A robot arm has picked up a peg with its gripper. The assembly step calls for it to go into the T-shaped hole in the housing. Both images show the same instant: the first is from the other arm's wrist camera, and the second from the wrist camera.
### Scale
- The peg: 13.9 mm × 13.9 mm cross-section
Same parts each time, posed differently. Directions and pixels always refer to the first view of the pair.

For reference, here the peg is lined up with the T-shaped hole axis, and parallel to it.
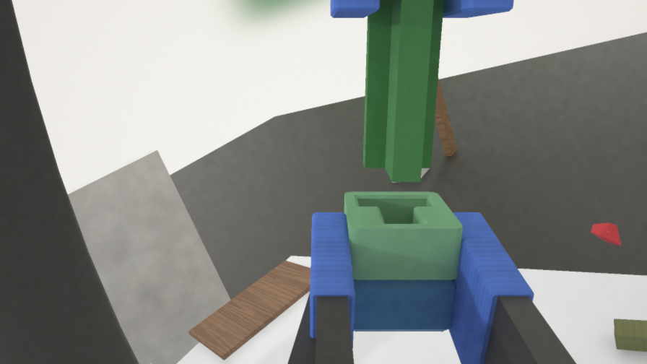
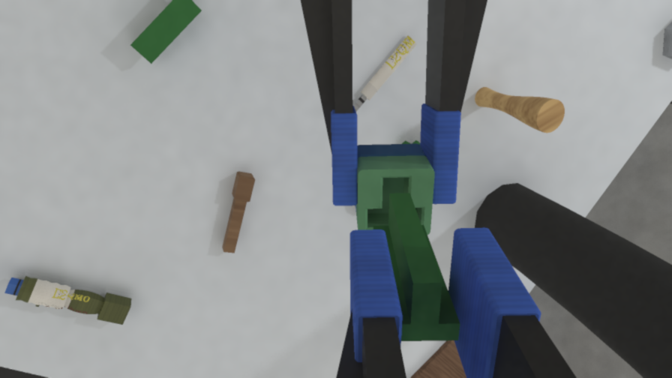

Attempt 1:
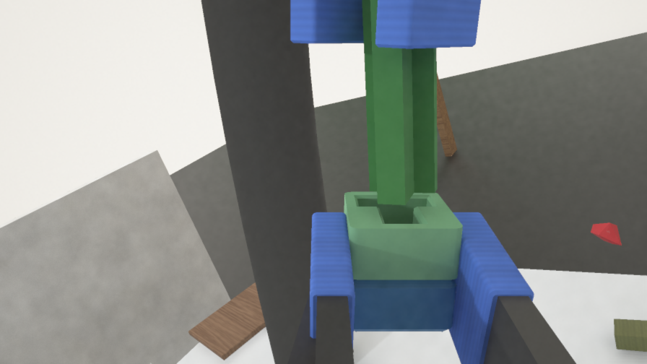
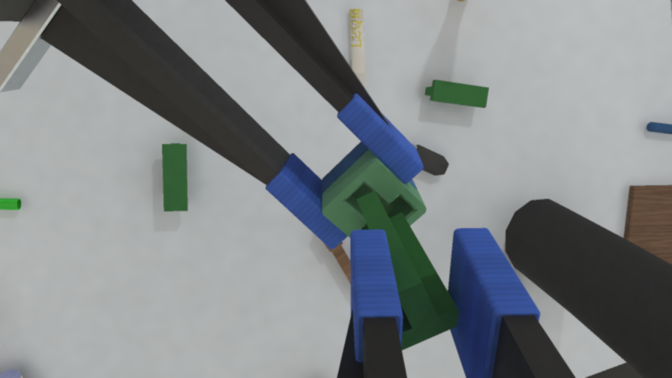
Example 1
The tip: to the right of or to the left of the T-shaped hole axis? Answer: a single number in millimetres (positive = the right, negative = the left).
0
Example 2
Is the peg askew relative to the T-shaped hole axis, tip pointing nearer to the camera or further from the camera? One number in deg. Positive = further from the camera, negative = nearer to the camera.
-4
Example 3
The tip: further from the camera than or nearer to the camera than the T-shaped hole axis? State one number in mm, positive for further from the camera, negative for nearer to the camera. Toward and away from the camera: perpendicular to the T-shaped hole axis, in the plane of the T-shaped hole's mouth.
0
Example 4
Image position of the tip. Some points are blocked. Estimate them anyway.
[398, 195]

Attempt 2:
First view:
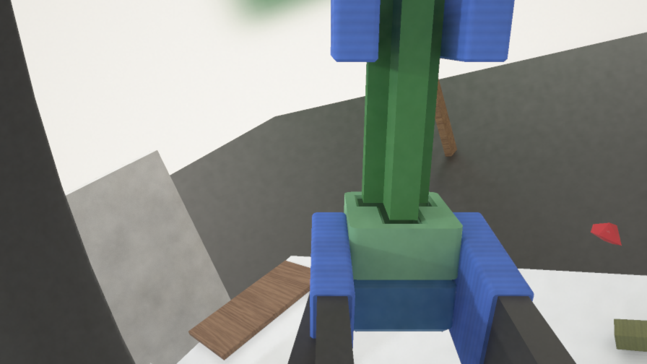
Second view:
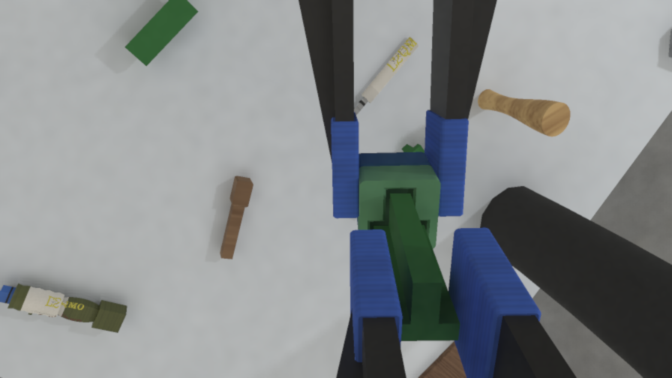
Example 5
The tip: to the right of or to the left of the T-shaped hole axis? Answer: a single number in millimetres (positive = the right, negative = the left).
0
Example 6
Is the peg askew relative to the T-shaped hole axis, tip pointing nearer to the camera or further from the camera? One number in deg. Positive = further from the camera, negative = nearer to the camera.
0
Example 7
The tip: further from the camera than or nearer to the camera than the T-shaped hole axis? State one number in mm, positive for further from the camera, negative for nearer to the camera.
0
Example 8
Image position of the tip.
[397, 207]

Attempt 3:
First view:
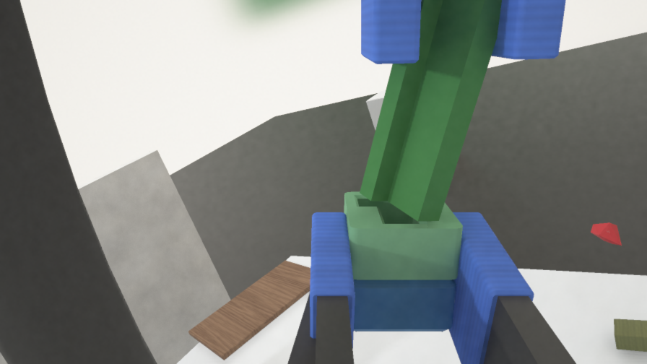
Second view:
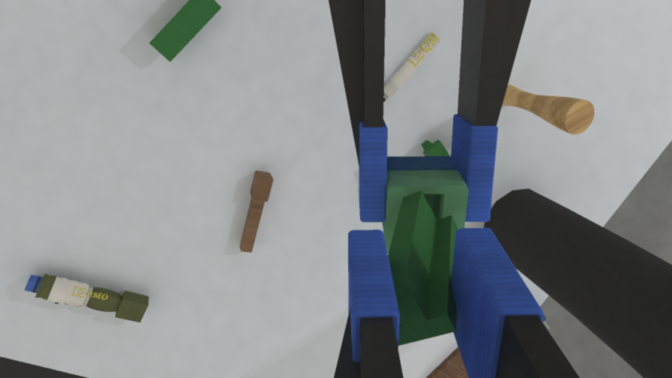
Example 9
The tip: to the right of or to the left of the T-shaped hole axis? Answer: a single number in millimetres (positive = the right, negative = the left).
2
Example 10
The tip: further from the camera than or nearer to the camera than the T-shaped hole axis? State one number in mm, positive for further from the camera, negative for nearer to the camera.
-2
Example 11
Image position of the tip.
[405, 206]

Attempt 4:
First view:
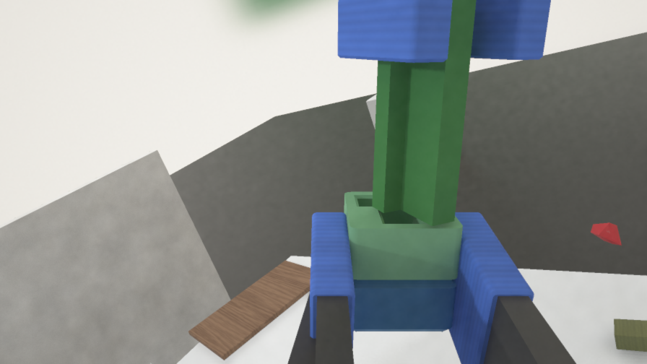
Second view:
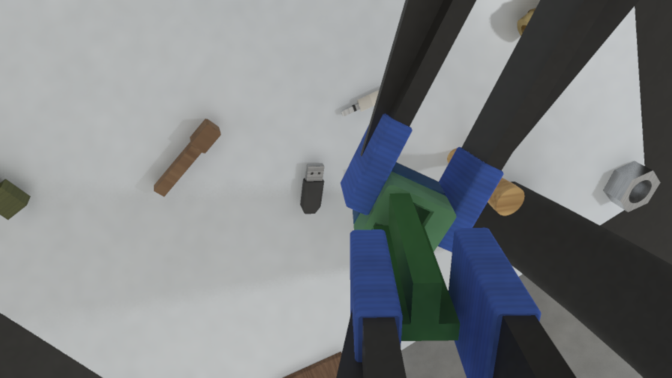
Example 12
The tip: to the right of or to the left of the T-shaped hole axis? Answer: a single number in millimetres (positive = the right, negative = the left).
4
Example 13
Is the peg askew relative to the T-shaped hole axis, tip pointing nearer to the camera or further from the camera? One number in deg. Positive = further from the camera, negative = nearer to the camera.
0
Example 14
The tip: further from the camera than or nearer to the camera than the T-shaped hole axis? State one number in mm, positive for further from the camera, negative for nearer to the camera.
-2
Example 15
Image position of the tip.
[419, 211]
